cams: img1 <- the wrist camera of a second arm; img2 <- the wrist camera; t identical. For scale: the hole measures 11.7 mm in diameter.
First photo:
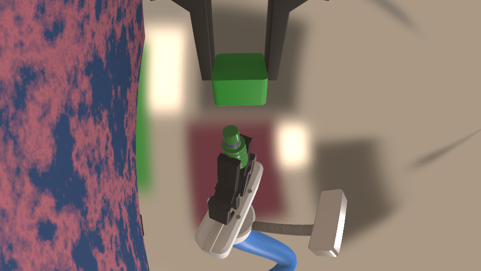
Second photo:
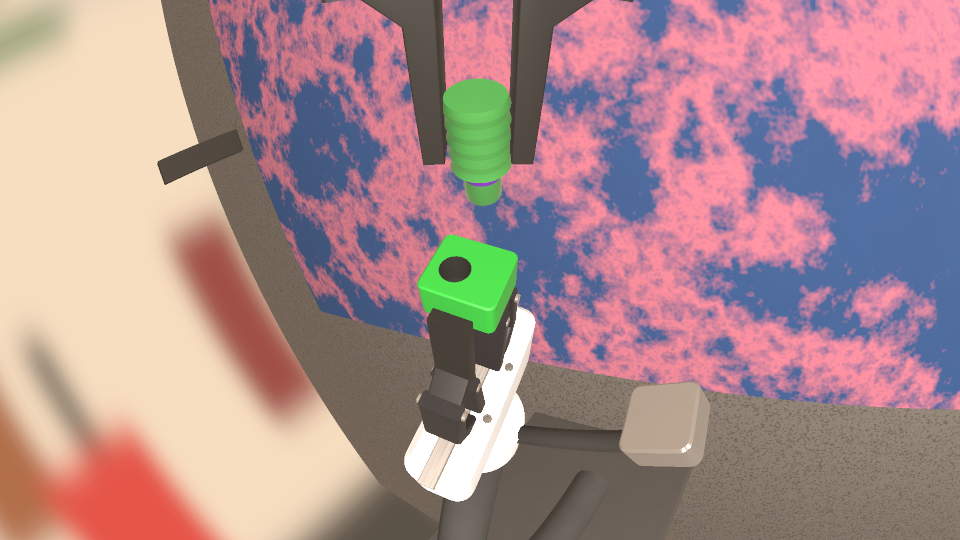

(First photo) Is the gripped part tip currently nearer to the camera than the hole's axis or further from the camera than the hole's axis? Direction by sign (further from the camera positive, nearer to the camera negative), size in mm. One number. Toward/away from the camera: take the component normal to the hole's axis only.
-7.5
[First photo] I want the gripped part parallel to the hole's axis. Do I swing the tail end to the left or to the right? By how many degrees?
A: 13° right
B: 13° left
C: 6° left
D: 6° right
C
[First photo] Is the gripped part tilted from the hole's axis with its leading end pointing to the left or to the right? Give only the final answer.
left
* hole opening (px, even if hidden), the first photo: (243, 85)
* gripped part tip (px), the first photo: (230, 130)
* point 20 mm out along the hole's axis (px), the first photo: (243, 110)
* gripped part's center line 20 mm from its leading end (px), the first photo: (234, 149)
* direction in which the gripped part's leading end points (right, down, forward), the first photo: [-0.13, -0.67, -0.73]
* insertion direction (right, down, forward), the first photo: [-0.02, -0.67, -0.74]
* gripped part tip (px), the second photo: (483, 192)
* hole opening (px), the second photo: (455, 268)
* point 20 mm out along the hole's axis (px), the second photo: (450, 229)
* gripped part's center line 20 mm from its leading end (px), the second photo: (479, 142)
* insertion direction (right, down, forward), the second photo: [0.03, 0.62, 0.78]
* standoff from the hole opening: 30.4 mm
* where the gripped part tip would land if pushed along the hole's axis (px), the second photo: (485, 256)
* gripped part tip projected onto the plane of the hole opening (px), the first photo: (227, 93)
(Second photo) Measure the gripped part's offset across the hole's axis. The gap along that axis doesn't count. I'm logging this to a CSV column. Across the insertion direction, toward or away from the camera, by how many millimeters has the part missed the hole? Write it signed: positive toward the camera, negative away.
-4.6
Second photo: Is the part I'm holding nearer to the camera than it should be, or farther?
It's farther than it should be.
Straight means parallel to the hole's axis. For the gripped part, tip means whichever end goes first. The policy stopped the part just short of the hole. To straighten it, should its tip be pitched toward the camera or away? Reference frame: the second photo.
Its tip should be pitched toward the camera.
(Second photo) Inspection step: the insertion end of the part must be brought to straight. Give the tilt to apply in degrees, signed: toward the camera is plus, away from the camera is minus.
5°
